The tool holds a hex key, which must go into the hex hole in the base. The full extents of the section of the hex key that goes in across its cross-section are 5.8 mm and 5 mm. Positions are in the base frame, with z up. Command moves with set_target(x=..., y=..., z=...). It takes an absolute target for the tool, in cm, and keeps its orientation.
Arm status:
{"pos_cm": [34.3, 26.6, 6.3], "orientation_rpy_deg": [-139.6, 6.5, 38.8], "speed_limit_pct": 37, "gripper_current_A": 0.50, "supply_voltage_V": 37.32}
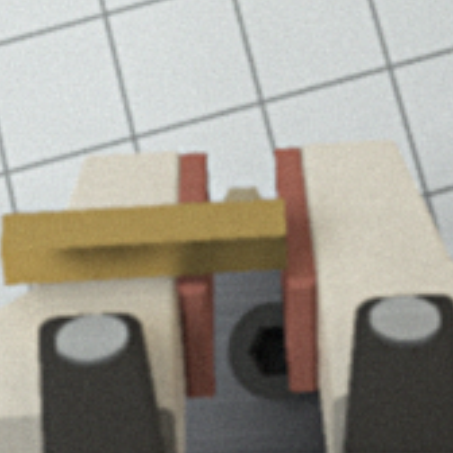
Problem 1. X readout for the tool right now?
34.3
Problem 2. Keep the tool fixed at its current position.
set_target(x=34.3, y=26.6, z=6.3)
